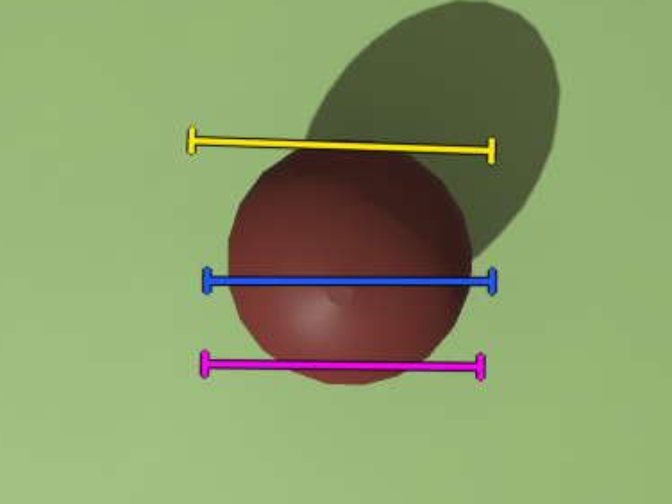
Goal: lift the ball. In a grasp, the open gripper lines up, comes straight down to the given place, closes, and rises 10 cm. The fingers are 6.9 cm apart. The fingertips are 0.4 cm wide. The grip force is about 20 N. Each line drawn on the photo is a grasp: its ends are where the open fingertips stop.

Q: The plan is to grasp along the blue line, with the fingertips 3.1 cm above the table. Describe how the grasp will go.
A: It's held firmly, and lifts cleanly.
